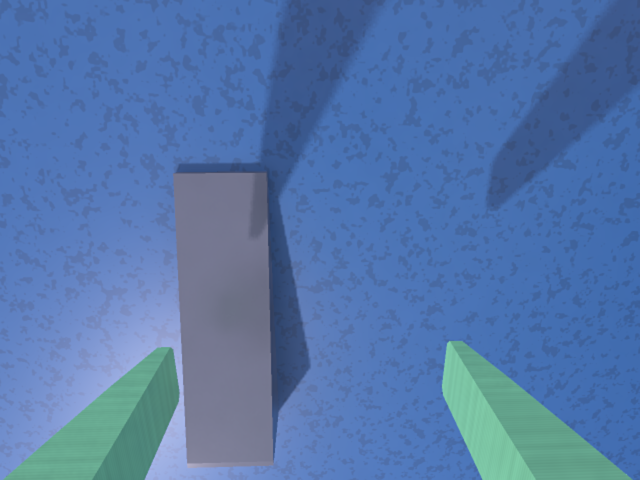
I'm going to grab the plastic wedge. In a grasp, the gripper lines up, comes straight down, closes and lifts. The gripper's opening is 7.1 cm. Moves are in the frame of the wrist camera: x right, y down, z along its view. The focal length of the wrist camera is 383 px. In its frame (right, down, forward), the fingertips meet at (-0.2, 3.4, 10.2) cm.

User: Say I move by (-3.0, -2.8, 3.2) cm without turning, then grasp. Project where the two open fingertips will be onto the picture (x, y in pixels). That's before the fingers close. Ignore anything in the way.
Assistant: (124, 258) and (328, 255)

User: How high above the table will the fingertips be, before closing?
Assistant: 0.2 cm

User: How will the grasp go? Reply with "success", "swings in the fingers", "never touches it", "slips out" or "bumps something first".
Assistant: success

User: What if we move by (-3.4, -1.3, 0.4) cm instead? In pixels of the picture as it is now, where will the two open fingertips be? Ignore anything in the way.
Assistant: (56, 320) and (316, 315)

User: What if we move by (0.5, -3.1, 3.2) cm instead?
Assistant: (226, 249) and (429, 246)

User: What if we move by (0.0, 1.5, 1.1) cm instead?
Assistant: (191, 410) and (431, 404)

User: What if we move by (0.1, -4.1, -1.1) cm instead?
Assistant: (162, 210) and (462, 206)

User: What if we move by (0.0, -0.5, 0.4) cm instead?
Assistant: (182, 349) and (439, 344)

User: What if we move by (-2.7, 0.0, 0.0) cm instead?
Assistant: (75, 371) and (344, 365)

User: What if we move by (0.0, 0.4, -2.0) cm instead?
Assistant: (141, 422) and (474, 413)
